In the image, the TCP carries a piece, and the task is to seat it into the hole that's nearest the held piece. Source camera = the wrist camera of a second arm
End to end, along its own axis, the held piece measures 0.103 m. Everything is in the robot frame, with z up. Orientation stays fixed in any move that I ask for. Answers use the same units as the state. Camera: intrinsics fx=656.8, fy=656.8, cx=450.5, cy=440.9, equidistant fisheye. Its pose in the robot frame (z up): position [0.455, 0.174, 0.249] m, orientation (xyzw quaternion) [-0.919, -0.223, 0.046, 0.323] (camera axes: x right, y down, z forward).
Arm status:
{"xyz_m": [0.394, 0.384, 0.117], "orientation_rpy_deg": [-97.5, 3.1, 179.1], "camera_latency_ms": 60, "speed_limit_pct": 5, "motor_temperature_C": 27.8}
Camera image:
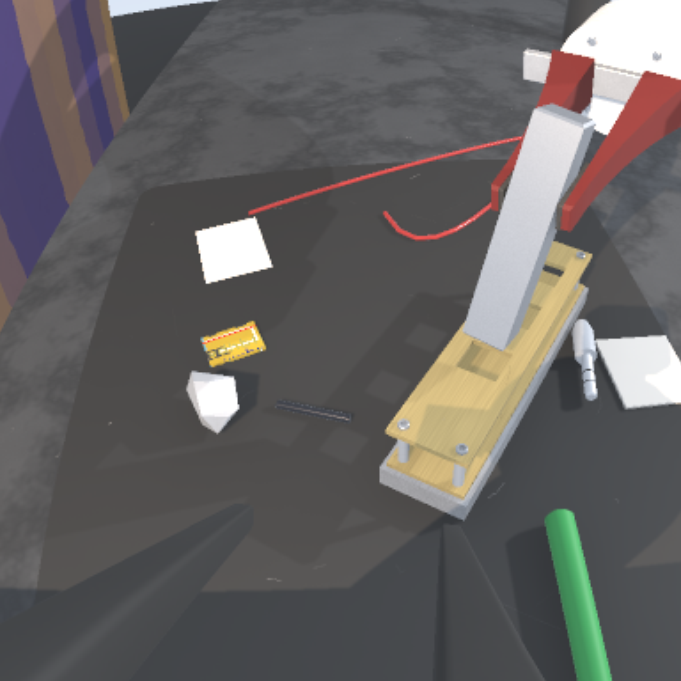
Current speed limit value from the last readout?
5%
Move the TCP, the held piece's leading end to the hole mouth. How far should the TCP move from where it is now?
[-0.001, 0.000, -0.017]
